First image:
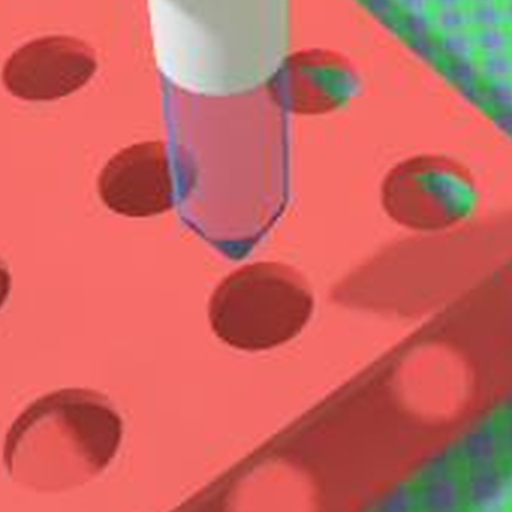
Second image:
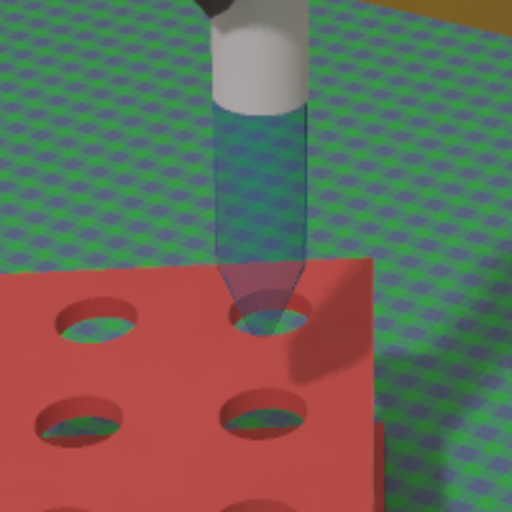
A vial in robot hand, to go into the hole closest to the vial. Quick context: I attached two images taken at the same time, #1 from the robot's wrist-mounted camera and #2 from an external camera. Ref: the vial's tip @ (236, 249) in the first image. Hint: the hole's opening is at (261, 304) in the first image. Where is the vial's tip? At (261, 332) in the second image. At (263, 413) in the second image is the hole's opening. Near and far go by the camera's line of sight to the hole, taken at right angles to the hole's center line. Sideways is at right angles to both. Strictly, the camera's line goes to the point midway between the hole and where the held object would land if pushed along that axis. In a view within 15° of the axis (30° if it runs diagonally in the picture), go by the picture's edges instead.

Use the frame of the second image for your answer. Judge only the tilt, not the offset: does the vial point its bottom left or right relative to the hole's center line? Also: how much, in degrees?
left, 5°
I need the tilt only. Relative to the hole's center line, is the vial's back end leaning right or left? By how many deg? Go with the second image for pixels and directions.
right, 5°
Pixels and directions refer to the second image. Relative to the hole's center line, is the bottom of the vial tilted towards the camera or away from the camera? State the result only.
towards
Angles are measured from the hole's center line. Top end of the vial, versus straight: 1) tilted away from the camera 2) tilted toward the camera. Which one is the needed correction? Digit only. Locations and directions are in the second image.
2
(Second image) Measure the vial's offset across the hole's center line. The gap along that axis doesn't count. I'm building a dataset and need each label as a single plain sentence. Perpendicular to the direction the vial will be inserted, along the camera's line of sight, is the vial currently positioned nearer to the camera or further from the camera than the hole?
It is positioned nearer to the camera.
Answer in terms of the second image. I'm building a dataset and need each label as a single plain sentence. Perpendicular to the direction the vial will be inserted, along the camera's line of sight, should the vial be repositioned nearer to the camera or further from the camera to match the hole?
It should be repositioned further from the camera.
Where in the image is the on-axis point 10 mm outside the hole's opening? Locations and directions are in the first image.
(254, 271)
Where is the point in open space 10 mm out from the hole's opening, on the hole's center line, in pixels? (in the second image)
(258, 371)
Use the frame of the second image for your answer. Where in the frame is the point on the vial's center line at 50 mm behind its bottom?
(260, 87)
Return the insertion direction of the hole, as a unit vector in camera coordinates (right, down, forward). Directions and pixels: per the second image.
[0.05, 0.77, 0.64]
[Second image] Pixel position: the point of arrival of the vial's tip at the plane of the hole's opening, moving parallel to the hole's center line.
(270, 421)
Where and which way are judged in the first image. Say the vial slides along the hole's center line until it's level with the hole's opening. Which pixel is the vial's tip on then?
(252, 320)
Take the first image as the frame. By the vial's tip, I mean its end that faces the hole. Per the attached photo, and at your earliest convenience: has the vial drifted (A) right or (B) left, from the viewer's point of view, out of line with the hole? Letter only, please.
B
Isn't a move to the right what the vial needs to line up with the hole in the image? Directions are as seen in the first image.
Yes
